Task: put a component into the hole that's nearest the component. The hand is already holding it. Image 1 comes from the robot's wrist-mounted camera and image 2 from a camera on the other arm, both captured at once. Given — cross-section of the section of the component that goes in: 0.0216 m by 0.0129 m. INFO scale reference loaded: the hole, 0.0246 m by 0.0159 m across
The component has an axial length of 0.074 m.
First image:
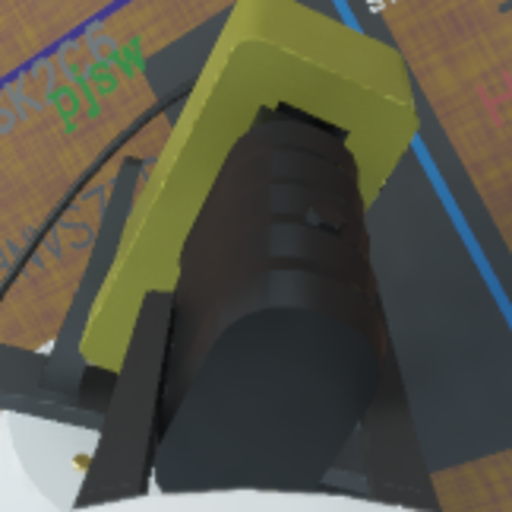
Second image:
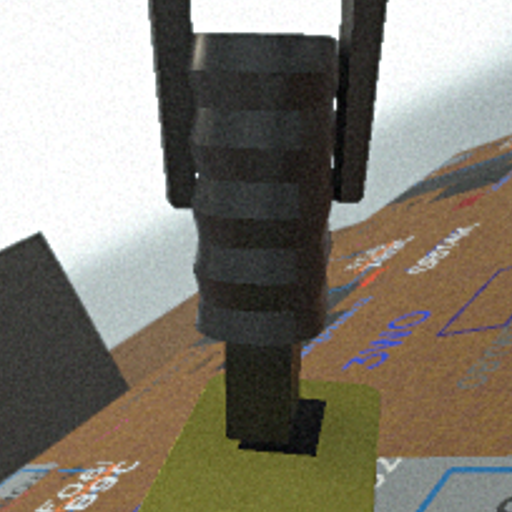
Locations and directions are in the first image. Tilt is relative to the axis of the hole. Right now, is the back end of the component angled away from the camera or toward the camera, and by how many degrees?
Toward the camera, 2 degrees

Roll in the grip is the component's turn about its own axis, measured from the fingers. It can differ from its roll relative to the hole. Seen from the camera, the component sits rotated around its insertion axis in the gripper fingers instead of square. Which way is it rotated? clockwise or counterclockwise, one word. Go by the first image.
clockwise

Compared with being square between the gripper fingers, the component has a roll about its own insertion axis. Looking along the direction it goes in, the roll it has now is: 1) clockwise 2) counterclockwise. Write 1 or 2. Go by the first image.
1

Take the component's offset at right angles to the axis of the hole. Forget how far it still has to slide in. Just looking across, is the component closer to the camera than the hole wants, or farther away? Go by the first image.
closer

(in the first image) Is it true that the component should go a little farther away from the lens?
Yes

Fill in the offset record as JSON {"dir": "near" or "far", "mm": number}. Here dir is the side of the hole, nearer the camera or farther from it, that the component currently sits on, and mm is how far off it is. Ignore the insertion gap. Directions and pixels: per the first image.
{"dir": "near", "mm": 1.5}

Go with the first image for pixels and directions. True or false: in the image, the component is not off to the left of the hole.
False

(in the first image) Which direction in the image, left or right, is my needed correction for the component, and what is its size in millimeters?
Right, 4.1 mm
